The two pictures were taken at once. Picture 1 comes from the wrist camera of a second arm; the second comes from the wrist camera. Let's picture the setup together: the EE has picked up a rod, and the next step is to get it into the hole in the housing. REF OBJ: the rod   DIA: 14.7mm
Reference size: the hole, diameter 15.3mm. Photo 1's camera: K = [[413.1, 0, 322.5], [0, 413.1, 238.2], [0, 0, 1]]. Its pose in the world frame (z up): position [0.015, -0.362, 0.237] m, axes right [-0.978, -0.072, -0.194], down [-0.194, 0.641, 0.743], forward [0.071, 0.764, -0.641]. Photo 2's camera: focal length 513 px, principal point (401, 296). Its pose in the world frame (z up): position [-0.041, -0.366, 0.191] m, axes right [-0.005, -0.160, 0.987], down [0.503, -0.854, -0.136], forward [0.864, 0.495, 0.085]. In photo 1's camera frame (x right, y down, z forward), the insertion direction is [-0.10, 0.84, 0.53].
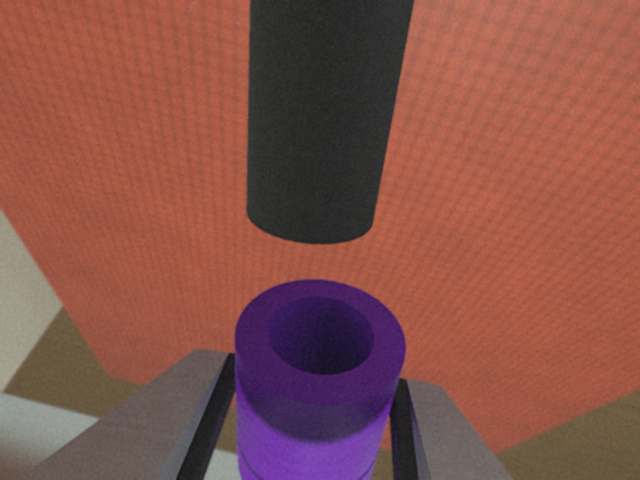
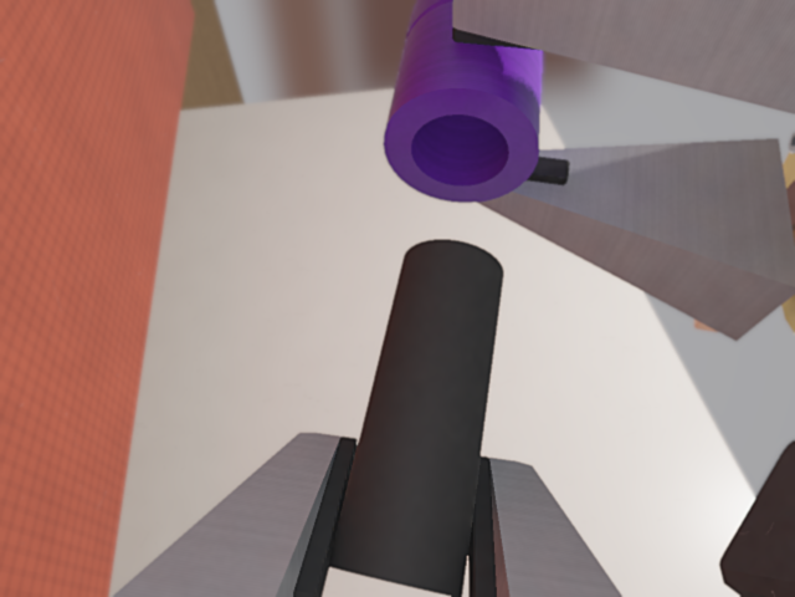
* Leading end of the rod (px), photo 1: (310, 212)
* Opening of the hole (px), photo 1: (321, 331)
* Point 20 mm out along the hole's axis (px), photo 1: (337, 207)
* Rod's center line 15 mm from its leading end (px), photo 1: (324, 75)
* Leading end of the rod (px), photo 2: (452, 269)
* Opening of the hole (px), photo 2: (459, 153)
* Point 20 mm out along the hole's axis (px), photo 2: (445, 260)
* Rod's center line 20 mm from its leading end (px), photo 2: (427, 403)
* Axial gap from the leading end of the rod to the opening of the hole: 19.4 mm
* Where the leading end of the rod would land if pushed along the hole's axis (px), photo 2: (465, 167)
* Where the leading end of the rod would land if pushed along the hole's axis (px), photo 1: (299, 333)
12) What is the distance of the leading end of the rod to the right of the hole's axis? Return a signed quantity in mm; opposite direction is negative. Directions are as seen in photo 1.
-3.1
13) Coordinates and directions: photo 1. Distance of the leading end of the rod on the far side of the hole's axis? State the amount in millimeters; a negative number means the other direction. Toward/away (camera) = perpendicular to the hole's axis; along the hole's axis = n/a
-0.9
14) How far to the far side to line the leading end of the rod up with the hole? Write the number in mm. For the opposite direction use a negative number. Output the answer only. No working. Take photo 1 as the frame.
0.9
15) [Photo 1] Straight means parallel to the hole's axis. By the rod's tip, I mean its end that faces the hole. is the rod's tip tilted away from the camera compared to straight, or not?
no
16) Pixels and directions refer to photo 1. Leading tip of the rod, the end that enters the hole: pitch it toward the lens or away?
Away
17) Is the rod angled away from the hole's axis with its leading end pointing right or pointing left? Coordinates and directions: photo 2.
Right
